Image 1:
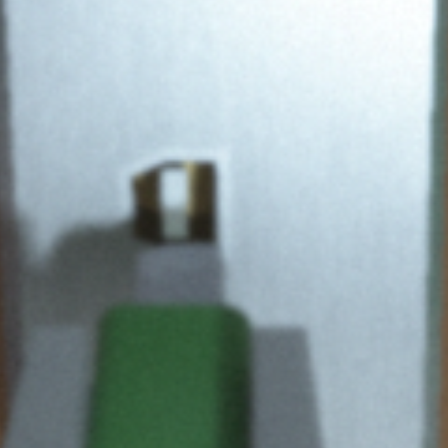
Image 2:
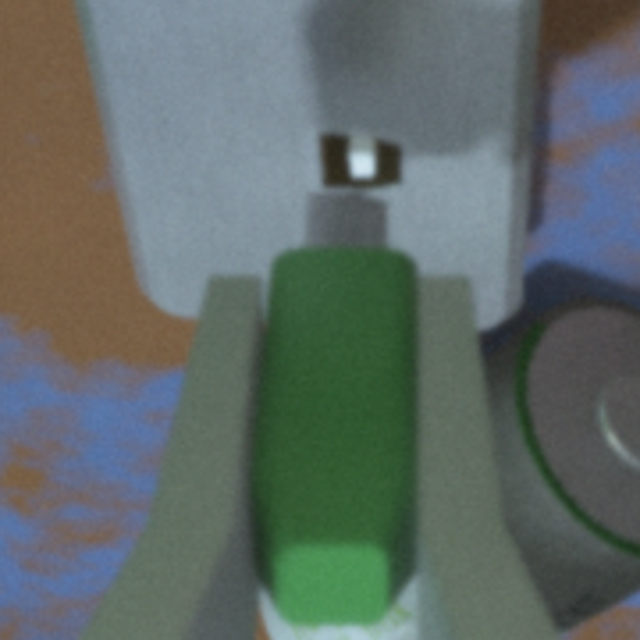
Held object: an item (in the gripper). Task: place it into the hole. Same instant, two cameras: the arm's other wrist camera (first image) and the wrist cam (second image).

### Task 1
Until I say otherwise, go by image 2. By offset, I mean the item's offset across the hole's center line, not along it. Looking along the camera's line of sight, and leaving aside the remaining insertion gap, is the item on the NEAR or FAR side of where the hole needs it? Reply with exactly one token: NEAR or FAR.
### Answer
NEAR

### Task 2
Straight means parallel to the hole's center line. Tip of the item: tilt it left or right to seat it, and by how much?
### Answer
Right by 2°

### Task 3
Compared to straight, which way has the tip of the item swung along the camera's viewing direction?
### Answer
Away from the camera
